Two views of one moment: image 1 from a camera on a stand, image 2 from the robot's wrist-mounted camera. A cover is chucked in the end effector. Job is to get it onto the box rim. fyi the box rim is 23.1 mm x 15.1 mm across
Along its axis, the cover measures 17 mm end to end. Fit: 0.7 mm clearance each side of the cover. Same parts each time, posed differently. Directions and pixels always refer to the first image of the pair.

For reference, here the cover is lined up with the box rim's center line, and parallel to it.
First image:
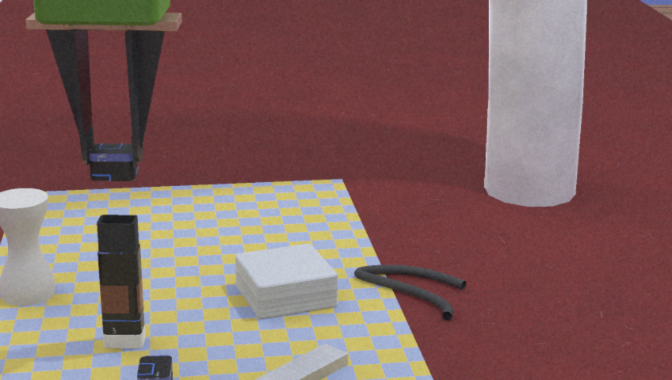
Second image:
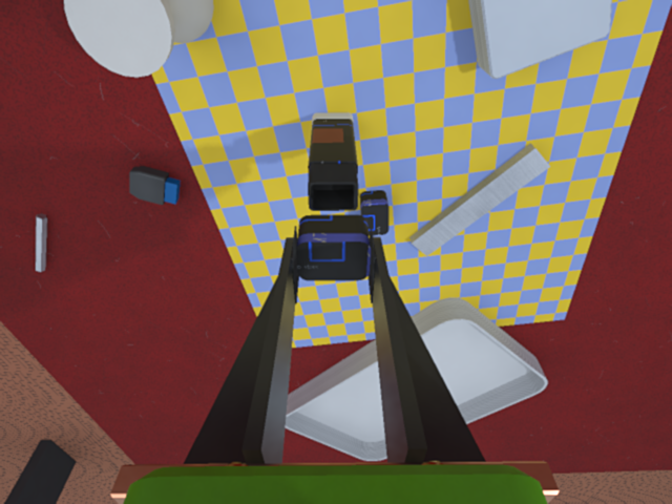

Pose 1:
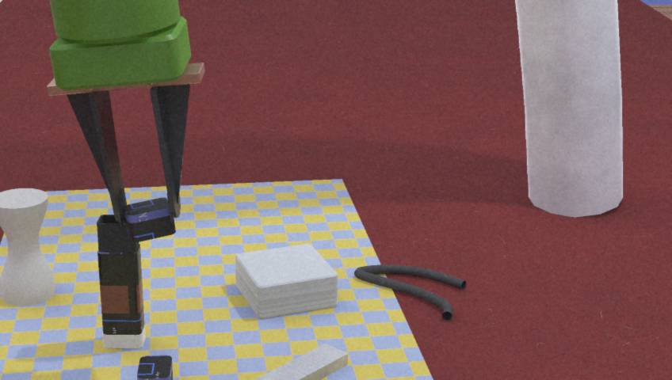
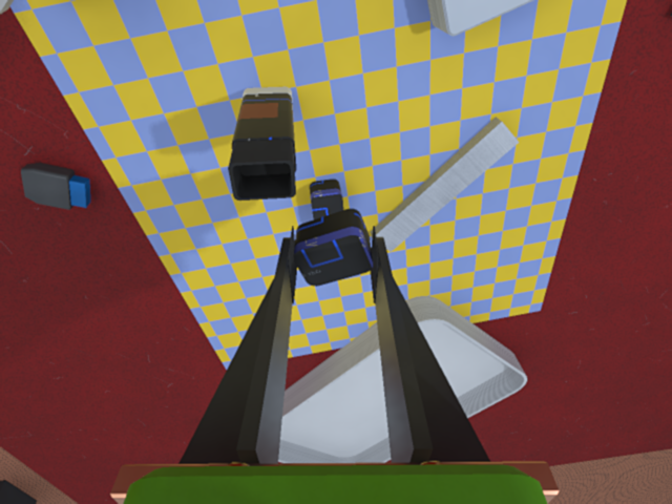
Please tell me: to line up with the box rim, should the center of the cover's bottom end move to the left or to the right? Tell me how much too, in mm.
Left, 20.0 mm
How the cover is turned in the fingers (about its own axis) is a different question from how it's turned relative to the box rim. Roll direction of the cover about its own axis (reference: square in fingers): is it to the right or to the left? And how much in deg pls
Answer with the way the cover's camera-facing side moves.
Right, 21°
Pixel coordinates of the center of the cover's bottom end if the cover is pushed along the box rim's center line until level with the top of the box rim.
x=151, y=235
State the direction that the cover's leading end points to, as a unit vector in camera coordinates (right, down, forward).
[0.09, 0.93, 0.36]
